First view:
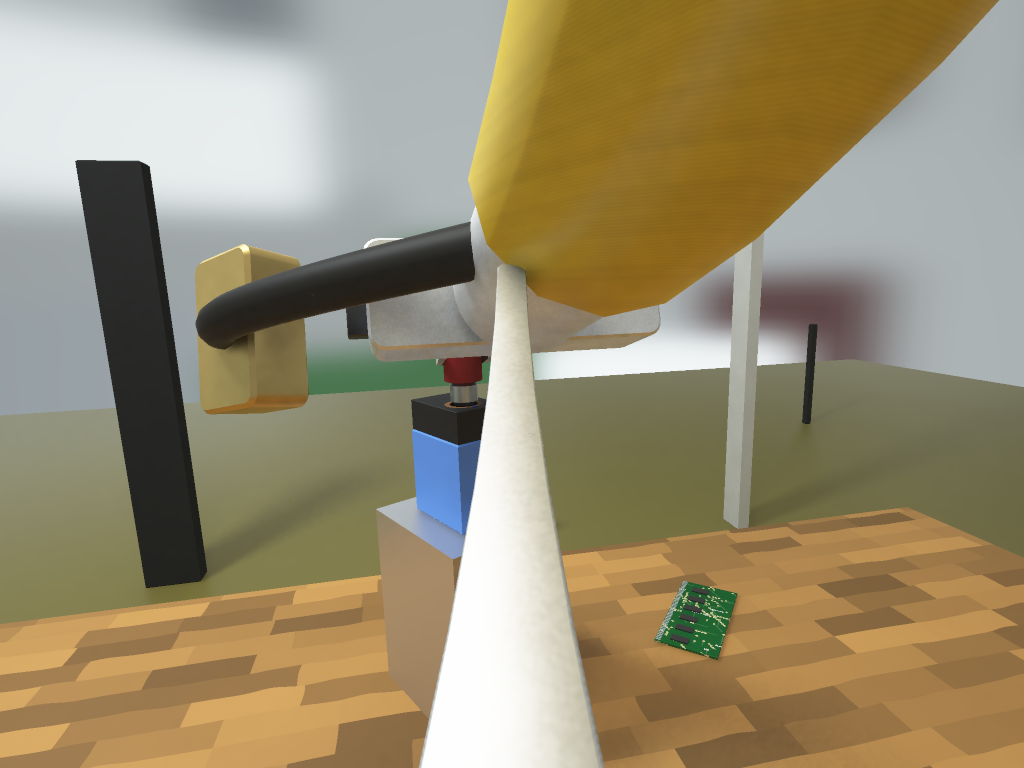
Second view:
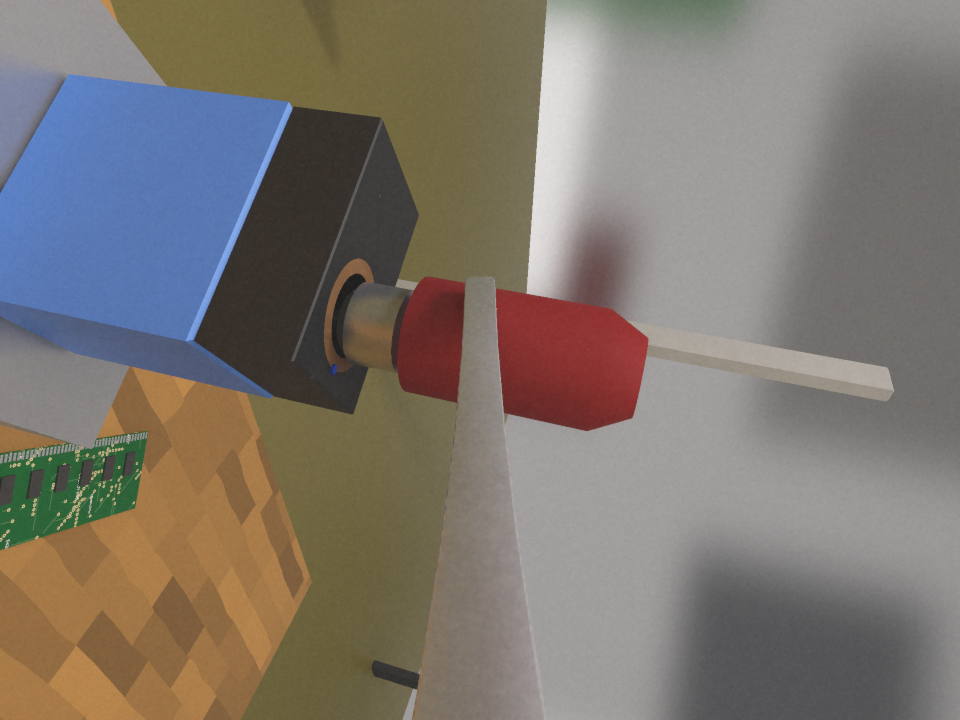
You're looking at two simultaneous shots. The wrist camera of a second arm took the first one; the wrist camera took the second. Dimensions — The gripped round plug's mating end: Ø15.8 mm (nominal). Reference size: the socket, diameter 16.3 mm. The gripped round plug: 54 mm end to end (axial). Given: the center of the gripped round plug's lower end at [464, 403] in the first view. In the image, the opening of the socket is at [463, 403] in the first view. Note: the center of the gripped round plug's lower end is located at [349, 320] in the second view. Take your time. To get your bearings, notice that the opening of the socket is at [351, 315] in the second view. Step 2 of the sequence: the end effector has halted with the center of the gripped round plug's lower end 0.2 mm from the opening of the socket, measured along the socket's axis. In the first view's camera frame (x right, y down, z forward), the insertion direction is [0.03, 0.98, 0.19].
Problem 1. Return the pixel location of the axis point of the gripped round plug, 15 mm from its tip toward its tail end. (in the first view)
[463, 378]

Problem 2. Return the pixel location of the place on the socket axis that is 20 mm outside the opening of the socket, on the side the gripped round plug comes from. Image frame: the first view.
[462, 369]

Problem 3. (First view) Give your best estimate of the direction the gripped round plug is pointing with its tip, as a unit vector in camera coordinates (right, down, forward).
[0.03, 0.98, 0.19]

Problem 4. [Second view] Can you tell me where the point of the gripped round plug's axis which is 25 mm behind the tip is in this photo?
[476, 345]

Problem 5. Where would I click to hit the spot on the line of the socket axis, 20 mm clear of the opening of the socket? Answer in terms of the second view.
[451, 335]

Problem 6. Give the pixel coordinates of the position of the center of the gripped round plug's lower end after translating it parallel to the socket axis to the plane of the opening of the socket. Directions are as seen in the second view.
[349, 320]

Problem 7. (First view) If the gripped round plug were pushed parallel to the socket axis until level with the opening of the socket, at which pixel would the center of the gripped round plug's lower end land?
[464, 404]
